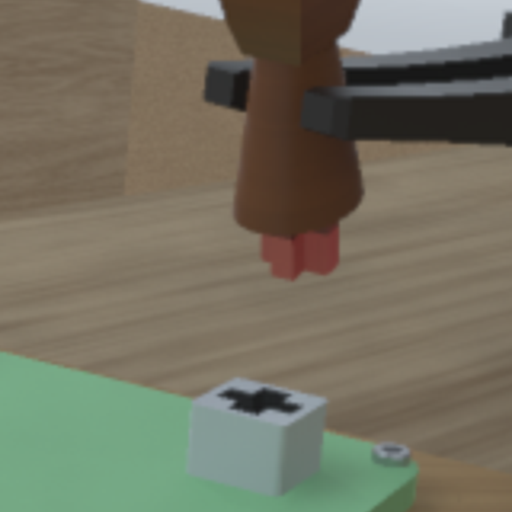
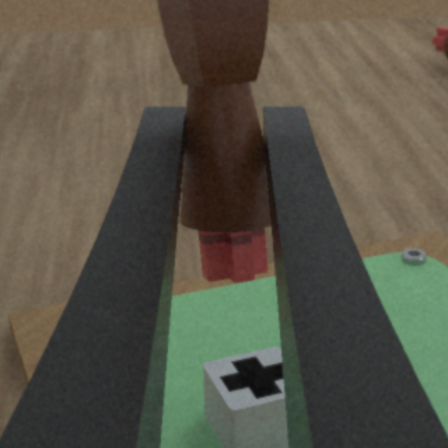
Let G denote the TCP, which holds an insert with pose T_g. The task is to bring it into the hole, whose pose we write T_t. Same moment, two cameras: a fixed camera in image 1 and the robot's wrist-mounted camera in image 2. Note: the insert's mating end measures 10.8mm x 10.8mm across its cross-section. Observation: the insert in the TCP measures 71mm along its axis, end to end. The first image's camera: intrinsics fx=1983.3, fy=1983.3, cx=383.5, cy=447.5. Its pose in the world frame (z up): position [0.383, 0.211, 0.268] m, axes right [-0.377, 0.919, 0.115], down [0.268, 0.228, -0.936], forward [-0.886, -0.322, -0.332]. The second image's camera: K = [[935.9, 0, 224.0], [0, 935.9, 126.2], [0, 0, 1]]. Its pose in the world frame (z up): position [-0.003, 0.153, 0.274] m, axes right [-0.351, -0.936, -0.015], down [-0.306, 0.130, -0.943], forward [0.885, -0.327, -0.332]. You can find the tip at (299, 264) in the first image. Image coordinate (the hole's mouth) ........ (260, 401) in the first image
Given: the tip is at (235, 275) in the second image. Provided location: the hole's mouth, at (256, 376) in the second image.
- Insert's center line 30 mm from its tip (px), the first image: (296, 64)
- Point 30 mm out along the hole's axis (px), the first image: (280, 201)
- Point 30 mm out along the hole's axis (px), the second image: (255, 225)
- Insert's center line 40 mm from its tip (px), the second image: (214, 41)
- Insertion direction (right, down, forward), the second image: [0.02, 0.94, 0.33]
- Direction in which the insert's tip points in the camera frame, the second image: [0.09, 0.99, 0.10]
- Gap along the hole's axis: 21.5 mm
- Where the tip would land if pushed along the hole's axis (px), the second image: (236, 382)
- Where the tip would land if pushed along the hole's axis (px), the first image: (285, 406)
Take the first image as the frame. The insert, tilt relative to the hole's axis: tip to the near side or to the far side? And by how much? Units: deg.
Far side, 12.8 degrees
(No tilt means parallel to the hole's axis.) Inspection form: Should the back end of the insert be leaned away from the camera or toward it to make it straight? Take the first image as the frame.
The back end should be leaned 12.8° away from the camera.
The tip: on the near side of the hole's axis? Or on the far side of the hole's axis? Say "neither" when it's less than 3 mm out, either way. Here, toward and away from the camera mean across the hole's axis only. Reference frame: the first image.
neither
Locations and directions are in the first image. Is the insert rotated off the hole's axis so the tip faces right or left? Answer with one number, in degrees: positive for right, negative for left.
6.2
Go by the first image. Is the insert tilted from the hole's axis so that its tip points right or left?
Right
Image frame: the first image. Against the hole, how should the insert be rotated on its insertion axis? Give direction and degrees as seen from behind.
Anticlockwise 2.9°
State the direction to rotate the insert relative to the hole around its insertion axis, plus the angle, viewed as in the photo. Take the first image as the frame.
counterclockwise, 2.9°
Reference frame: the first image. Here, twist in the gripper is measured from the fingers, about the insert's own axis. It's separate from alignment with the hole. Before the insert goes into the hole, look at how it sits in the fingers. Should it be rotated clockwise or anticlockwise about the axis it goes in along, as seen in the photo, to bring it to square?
It should be rotated clockwise.
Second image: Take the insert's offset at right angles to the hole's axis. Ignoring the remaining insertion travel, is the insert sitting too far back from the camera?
No.
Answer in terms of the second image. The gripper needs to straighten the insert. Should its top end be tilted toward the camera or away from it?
toward
